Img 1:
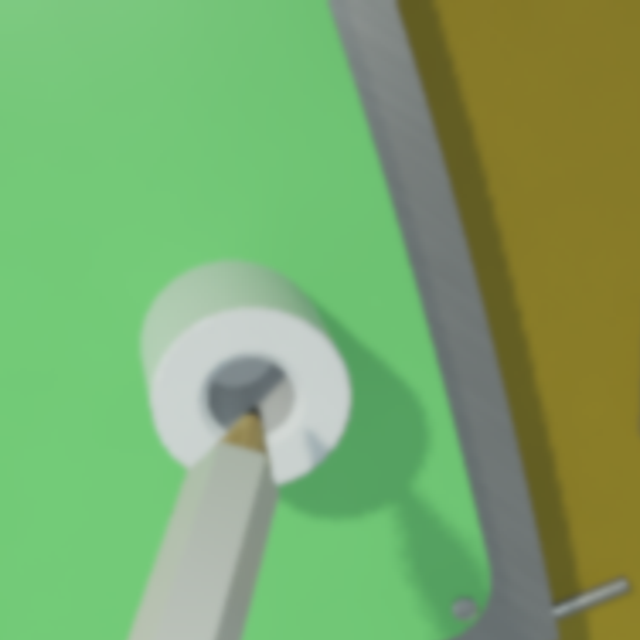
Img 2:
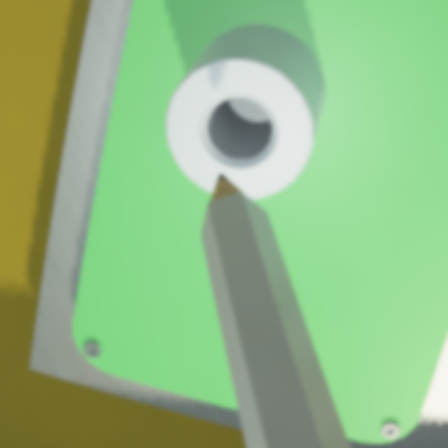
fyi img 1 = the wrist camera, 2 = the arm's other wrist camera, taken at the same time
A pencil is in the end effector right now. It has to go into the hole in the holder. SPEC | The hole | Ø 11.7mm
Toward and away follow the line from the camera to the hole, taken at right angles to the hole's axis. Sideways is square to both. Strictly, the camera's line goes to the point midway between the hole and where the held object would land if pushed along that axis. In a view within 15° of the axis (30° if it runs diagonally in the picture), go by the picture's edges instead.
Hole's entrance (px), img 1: (252, 401)
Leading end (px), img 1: (256, 409)
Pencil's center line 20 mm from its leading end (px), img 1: (232, 486)
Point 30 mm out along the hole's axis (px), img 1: (282, 488)
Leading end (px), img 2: (221, 175)
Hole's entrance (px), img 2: (238, 131)
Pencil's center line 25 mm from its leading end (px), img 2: (238, 241)
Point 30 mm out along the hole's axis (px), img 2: (206, 196)
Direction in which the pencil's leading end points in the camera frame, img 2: [-0.25, -0.34, 0.91]
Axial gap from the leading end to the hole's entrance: 12.6 mm
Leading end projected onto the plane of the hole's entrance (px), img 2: (233, 149)
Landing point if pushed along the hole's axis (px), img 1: (244, 376)

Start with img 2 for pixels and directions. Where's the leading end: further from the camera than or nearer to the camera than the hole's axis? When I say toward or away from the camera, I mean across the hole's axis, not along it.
Further

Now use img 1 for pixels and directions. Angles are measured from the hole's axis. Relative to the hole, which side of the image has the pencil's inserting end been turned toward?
Right

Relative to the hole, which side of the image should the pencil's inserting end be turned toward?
Left
